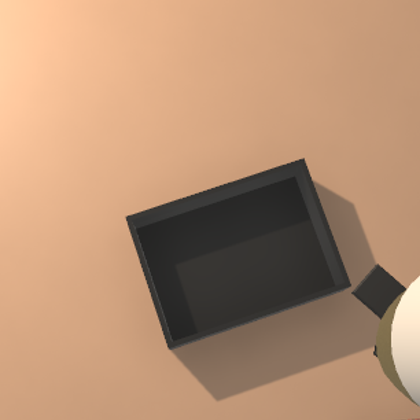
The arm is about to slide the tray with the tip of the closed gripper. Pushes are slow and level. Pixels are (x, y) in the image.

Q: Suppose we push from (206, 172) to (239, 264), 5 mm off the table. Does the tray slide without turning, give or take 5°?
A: Yes.
